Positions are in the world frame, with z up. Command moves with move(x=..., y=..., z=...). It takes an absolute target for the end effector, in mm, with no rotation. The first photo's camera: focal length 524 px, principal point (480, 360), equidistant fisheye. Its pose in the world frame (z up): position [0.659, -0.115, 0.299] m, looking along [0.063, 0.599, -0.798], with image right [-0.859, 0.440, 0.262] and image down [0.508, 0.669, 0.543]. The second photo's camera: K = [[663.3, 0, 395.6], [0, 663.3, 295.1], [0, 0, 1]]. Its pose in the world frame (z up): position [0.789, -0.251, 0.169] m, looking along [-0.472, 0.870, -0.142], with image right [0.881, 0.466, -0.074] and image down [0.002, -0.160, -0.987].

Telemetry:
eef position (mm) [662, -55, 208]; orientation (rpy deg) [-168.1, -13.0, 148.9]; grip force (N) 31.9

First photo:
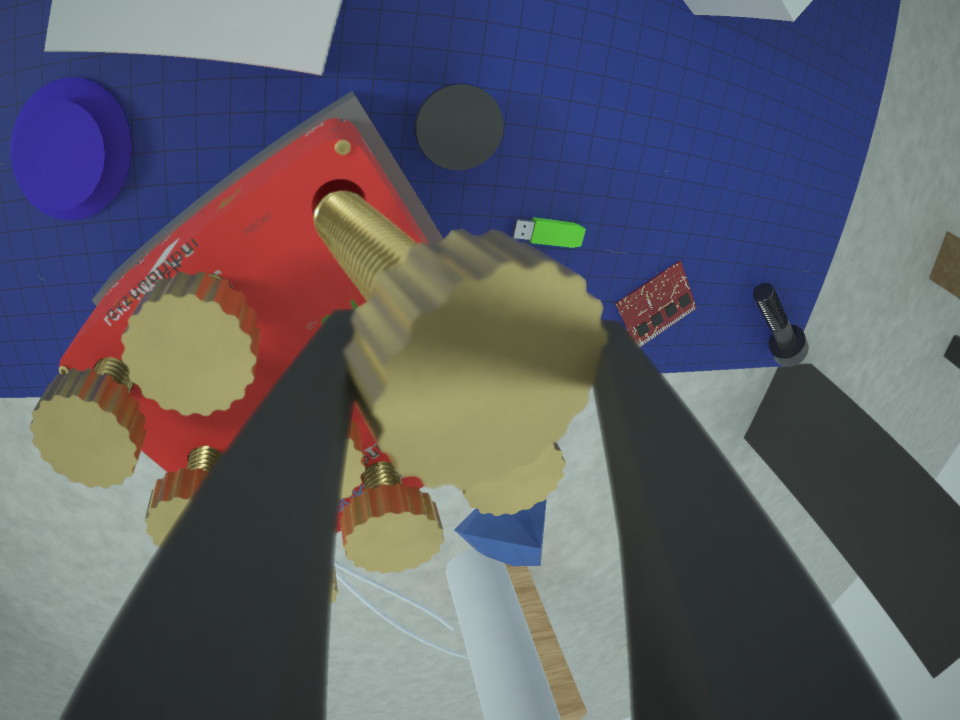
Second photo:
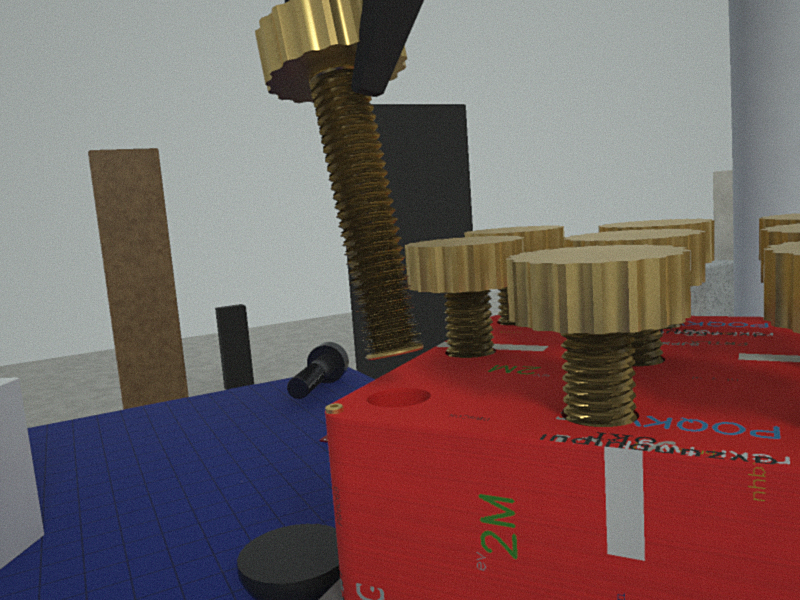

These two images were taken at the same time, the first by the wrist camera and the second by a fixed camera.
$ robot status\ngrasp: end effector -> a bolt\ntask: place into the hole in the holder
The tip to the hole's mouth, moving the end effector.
move(x=662, y=-55, z=193)

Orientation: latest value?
[-168.1, -13.0, 148.9]
